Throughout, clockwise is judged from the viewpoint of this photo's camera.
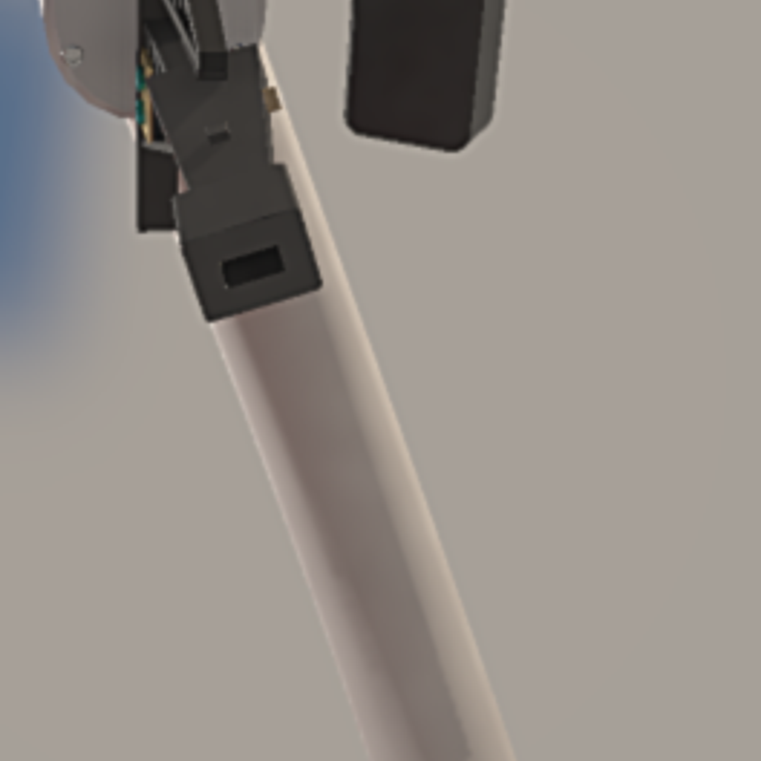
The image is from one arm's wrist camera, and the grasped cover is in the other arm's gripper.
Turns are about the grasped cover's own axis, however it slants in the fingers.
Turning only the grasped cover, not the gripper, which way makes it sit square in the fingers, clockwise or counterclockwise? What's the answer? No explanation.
clockwise
